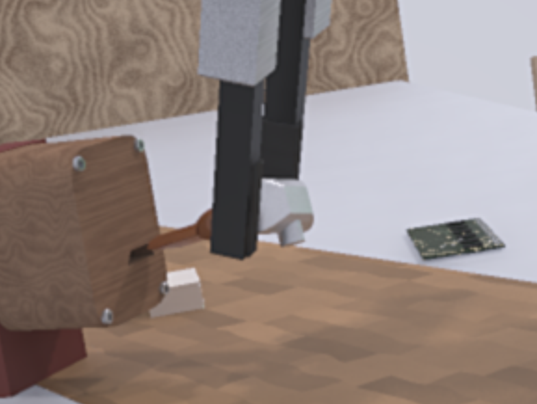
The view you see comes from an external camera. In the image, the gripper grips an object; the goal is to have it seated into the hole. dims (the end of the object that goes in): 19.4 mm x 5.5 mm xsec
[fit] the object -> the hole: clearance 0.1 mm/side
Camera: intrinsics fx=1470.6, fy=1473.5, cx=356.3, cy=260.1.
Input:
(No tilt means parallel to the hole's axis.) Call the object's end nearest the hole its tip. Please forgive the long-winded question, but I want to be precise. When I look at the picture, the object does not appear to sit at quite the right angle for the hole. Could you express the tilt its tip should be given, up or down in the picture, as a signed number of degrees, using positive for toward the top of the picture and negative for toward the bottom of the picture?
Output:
+12°
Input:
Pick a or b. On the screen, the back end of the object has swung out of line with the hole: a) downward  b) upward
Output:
b
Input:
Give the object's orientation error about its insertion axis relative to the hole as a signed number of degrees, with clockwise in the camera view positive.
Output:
12°
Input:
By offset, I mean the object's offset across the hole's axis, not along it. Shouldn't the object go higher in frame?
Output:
No
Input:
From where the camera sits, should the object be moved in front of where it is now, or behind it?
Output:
in front
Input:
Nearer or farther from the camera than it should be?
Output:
farther
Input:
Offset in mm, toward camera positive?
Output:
-4.6 mm
